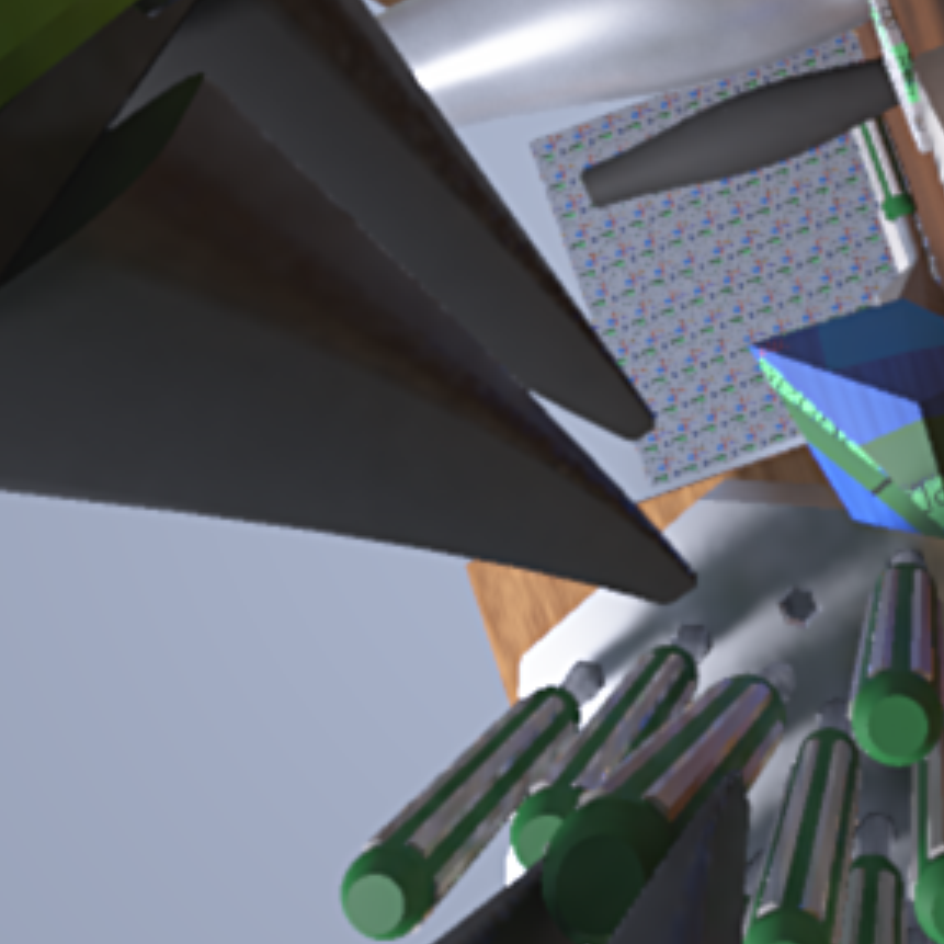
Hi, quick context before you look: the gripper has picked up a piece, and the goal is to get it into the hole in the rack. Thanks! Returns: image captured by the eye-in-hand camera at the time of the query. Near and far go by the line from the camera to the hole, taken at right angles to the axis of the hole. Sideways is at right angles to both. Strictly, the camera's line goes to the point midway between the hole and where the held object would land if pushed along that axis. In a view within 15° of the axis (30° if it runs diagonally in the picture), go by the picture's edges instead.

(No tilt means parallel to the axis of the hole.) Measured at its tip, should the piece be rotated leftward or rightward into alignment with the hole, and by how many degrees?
Leftward, 5°
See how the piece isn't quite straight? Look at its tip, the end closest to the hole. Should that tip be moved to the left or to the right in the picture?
Left
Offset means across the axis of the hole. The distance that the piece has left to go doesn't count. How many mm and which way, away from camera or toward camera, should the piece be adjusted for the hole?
2.3 mm toward the camera.
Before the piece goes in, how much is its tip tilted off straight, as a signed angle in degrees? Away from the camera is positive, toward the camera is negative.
+9°
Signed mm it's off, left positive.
-2.2 mm
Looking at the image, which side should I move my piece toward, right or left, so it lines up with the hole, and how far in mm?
Left, 2.2 mm
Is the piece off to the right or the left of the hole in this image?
The right
